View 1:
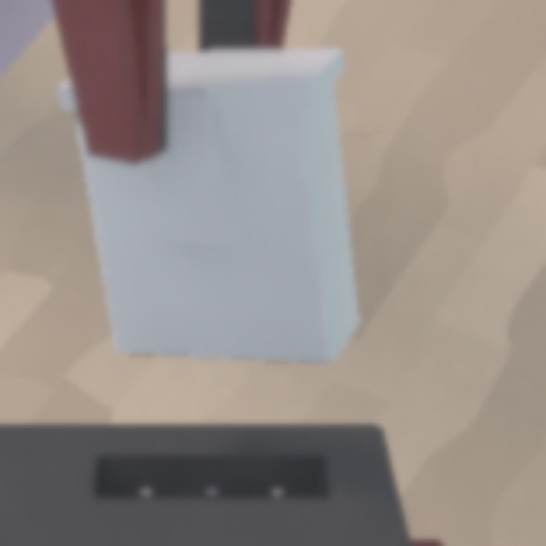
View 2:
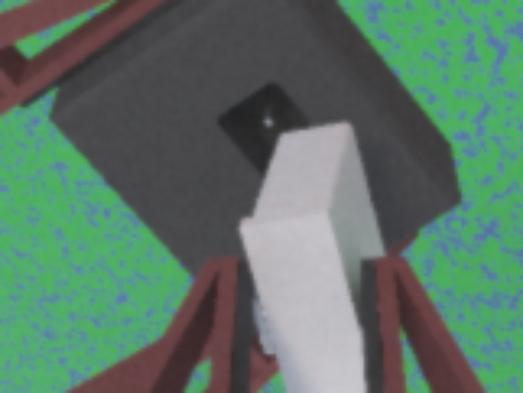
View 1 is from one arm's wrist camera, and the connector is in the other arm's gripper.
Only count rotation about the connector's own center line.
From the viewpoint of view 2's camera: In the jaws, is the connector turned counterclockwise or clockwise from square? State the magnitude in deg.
counterclockwise, 14°
